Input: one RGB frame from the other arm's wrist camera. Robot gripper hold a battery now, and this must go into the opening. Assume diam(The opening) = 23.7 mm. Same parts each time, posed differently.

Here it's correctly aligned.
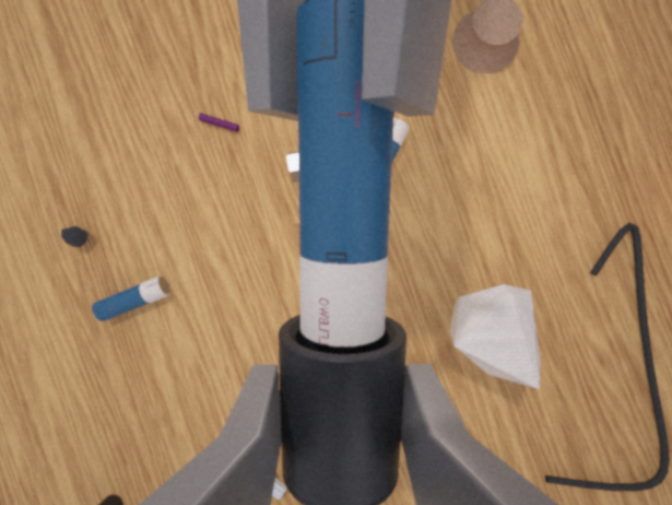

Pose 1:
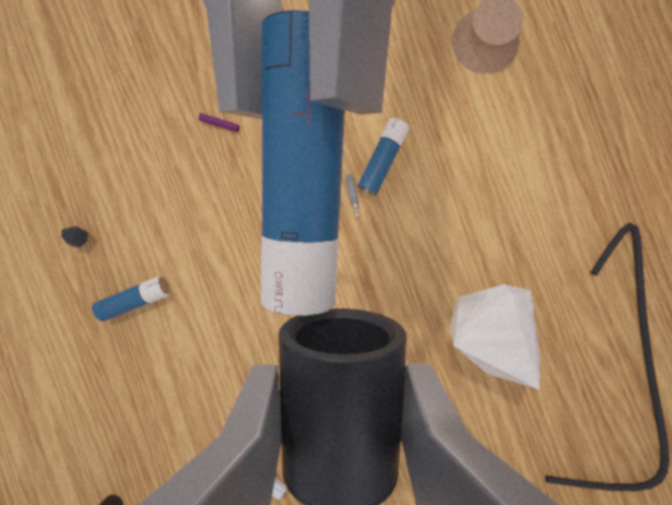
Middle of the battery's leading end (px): (298, 302)

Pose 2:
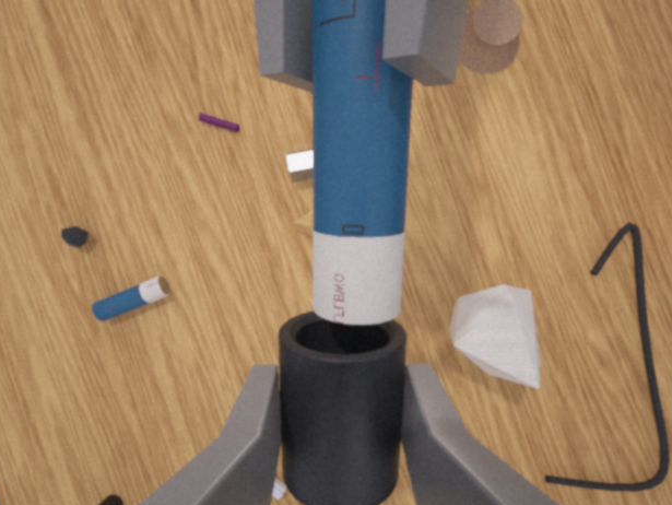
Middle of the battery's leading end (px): (356, 309)

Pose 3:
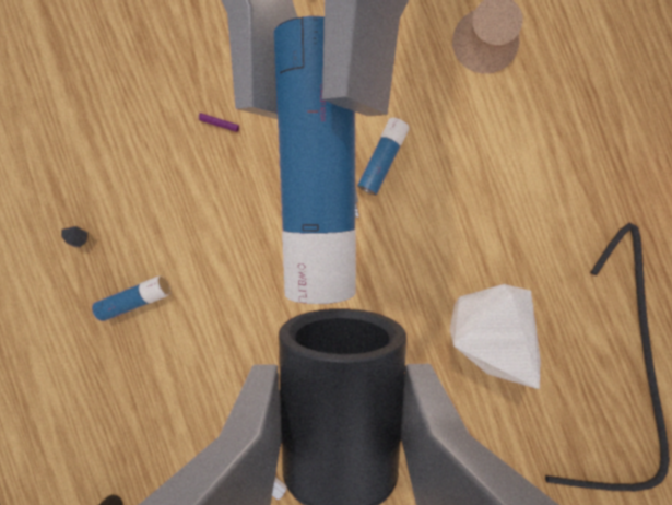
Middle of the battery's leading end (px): (320, 294)

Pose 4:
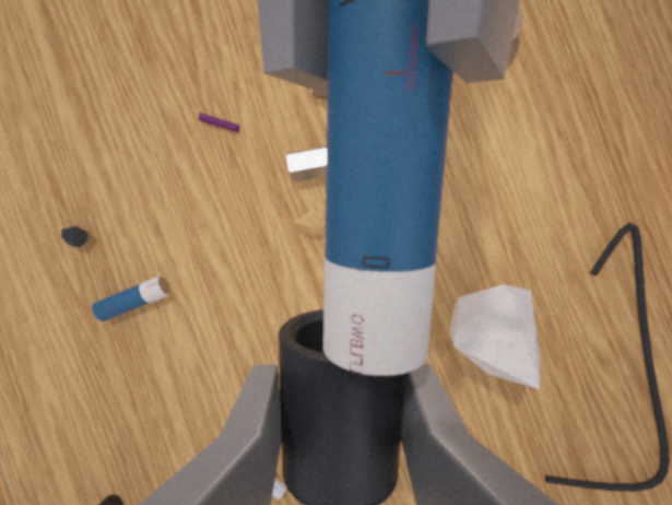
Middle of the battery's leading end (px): (374, 349)

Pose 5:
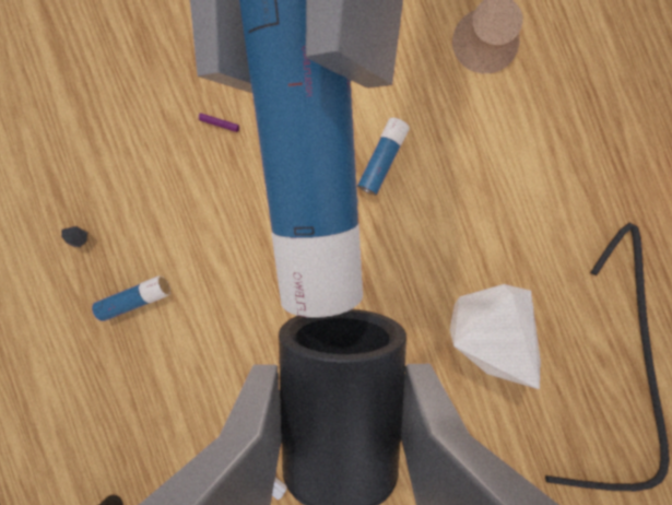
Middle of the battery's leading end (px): (322, 299)

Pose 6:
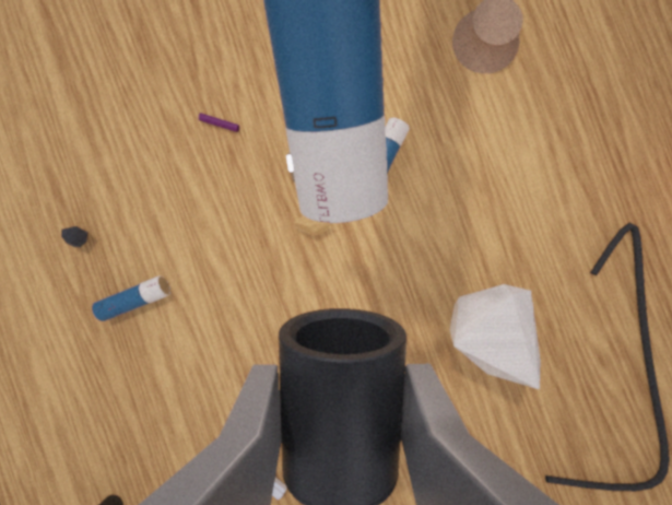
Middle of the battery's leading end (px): (343, 204)
